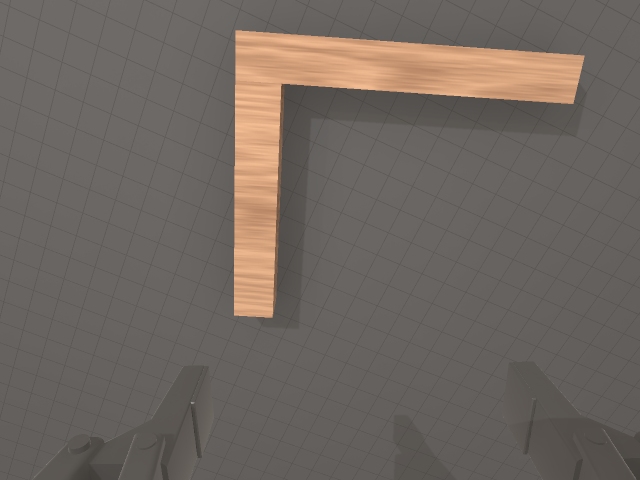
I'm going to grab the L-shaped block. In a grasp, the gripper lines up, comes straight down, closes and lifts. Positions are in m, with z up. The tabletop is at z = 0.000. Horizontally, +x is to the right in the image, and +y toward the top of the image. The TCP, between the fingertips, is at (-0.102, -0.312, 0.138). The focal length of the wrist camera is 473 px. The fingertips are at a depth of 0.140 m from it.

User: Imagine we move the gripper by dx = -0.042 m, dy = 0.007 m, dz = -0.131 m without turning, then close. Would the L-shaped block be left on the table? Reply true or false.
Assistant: false

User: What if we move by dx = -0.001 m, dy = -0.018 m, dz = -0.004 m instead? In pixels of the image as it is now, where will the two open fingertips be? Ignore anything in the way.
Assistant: (215, 430) and (488, 426)

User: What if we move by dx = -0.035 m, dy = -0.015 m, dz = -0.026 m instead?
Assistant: (133, 380) and (376, 377)
